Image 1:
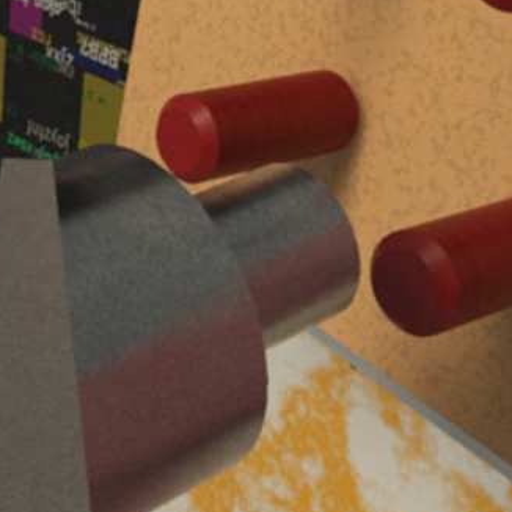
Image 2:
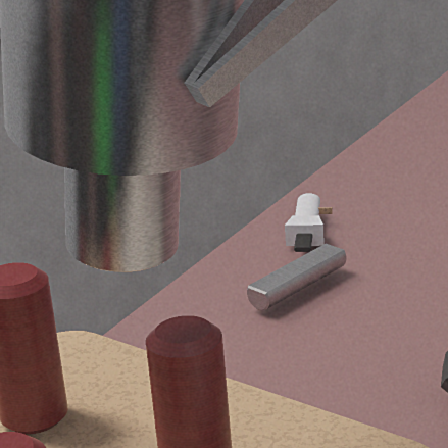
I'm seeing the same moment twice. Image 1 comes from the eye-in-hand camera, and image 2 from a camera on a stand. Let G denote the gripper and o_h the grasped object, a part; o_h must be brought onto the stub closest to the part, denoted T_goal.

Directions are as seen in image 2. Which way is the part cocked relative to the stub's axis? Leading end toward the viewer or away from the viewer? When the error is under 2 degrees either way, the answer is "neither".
away
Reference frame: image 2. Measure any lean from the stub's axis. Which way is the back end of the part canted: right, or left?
It's canted right.
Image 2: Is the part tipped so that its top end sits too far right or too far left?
right
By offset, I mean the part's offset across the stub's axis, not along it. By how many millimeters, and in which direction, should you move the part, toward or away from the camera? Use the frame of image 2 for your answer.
2.8 mm toward the camera
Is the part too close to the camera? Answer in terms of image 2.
No.
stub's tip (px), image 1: (403, 286)
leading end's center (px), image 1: (299, 240)
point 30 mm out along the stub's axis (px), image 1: (240, 340)
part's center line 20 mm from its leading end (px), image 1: (177, 295)
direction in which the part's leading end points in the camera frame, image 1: [0.83, -0.29, 0.49]
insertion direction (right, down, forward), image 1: [0.82, -0.16, 0.55]
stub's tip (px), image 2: (183, 329)
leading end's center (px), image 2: (122, 244)
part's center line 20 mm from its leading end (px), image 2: (123, 147)
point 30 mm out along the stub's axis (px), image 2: (168, 184)
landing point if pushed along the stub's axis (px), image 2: (132, 327)
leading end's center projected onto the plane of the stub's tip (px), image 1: (393, 214)
